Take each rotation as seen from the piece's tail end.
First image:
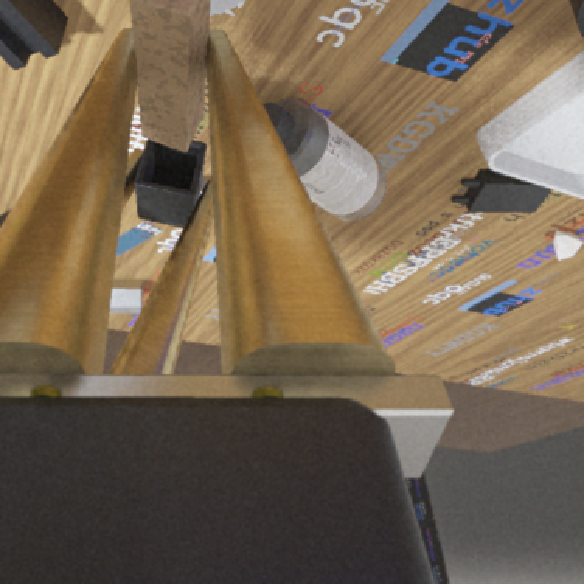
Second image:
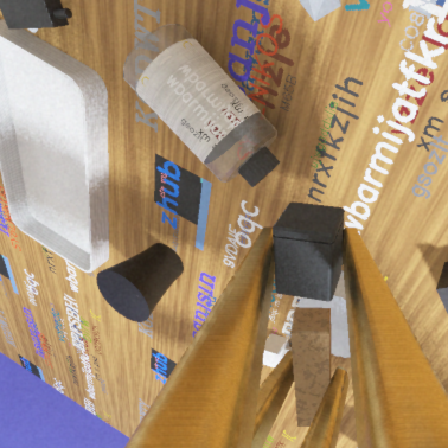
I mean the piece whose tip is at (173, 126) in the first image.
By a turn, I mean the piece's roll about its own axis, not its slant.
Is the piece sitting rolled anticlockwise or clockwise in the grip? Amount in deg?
21.7° clockwise
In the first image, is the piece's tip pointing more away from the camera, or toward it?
away
